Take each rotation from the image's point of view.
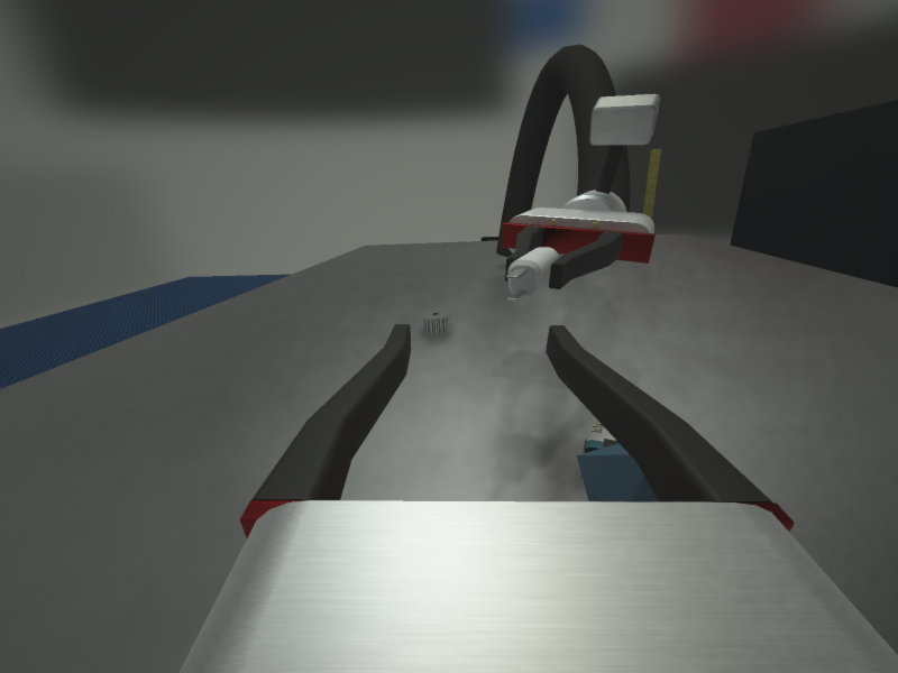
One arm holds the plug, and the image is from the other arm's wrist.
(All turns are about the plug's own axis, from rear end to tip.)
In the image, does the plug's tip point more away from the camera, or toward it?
Toward
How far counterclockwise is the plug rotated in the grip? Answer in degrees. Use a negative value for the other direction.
6
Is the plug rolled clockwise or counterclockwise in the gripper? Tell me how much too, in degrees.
6° counterclockwise
